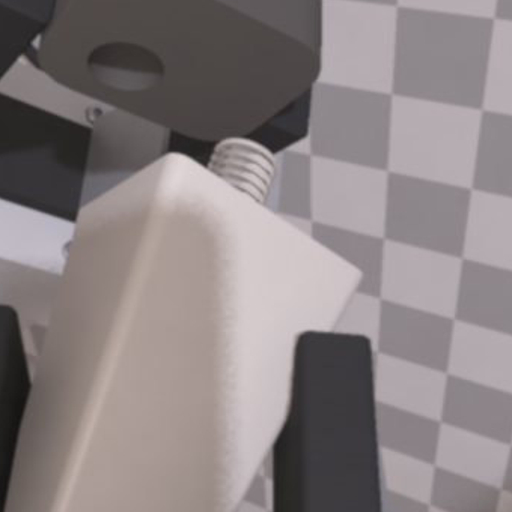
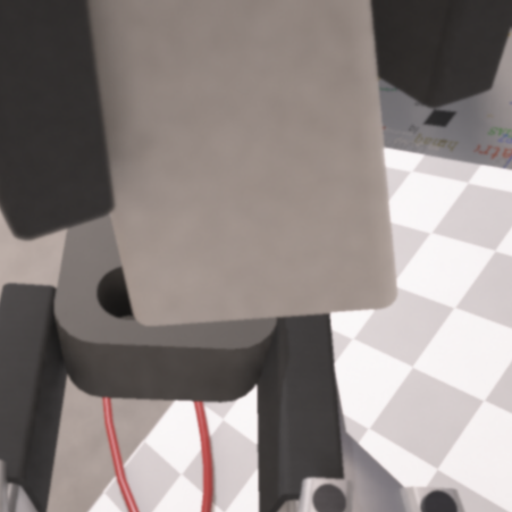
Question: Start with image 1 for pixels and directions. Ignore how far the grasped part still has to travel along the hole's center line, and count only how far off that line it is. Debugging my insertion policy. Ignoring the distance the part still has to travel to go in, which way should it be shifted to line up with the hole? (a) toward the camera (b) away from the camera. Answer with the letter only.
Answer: a
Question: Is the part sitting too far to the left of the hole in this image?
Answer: No
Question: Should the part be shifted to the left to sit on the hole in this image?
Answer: Yes
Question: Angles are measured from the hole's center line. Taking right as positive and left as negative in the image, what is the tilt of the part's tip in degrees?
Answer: 16.1°
